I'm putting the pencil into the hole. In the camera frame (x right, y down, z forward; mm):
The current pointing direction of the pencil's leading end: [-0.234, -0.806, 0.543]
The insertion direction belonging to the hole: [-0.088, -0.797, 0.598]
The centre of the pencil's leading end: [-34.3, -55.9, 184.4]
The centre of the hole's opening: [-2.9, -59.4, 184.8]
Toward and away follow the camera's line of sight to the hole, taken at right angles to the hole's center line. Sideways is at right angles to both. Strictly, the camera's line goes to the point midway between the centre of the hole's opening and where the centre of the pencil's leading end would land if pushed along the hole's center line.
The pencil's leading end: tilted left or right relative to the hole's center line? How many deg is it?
9° left

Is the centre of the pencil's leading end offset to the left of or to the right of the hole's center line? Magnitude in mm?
31.4 mm left

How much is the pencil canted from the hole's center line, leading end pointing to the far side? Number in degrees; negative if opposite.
-2

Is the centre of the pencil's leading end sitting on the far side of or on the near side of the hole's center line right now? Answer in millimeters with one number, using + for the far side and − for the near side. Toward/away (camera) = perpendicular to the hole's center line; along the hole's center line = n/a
3.0
